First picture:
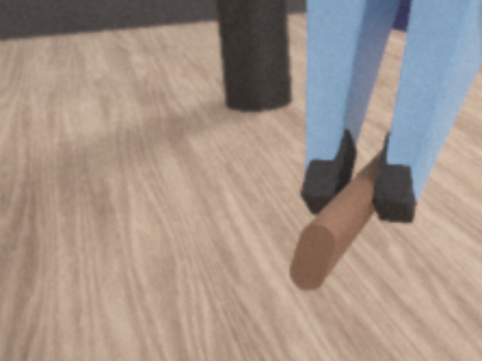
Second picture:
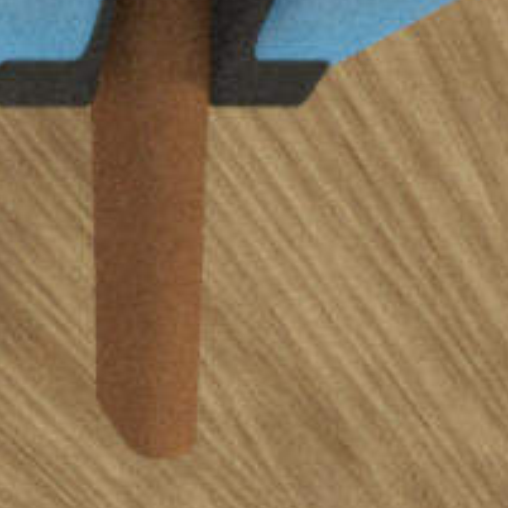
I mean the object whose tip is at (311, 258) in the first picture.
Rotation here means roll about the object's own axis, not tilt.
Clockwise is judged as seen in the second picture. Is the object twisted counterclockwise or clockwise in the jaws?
Counterclockwise
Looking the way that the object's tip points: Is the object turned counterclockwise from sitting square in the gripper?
Yes
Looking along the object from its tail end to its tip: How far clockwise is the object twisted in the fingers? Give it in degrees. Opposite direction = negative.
-17.6
